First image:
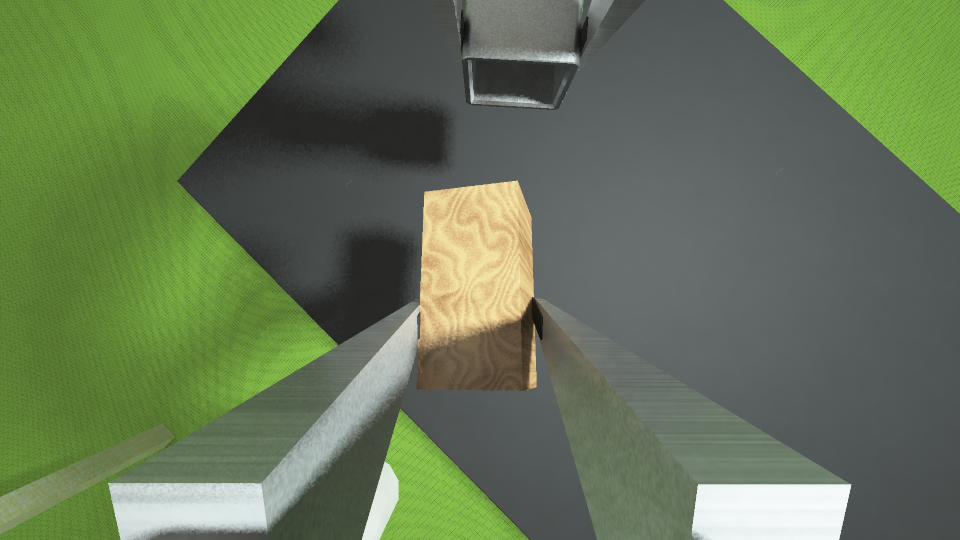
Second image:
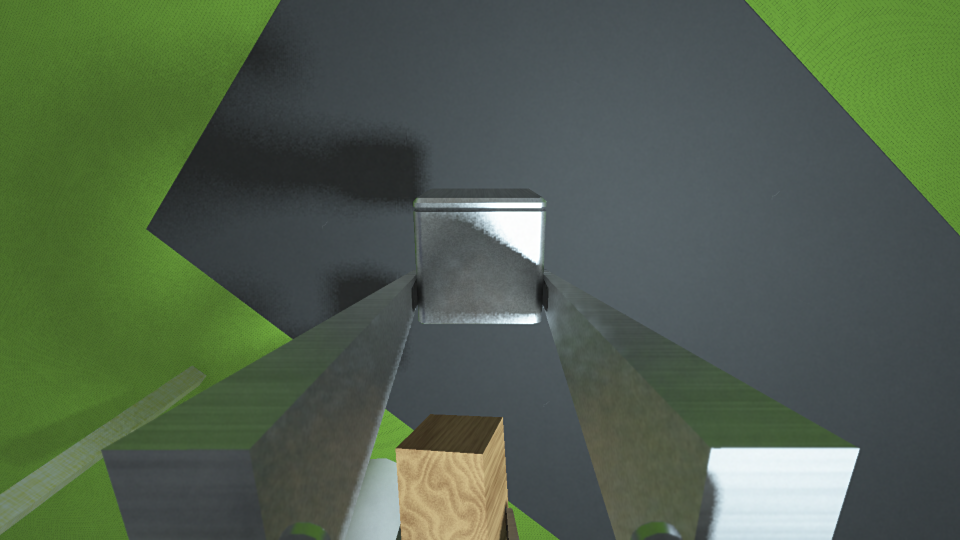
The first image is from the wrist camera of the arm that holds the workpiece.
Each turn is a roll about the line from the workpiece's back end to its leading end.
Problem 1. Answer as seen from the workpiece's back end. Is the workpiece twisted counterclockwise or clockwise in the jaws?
counterclockwise
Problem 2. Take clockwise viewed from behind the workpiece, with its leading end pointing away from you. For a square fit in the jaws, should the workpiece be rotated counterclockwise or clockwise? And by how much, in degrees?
15° clockwise
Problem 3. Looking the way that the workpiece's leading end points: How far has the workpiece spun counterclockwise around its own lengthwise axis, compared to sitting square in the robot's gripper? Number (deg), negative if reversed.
15
